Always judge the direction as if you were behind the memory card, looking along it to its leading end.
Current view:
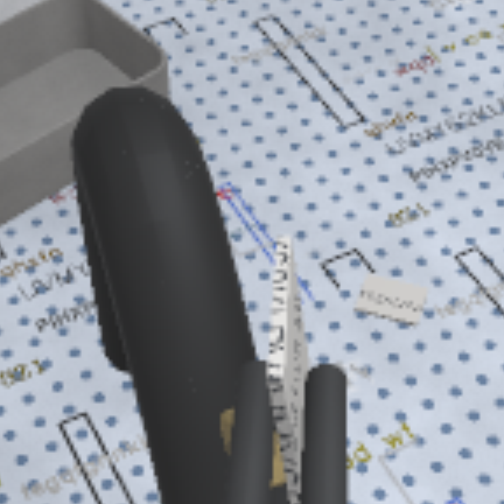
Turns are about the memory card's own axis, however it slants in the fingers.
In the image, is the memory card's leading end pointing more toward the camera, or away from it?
Away

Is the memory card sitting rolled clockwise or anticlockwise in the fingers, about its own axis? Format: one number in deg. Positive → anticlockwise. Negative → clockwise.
9.4
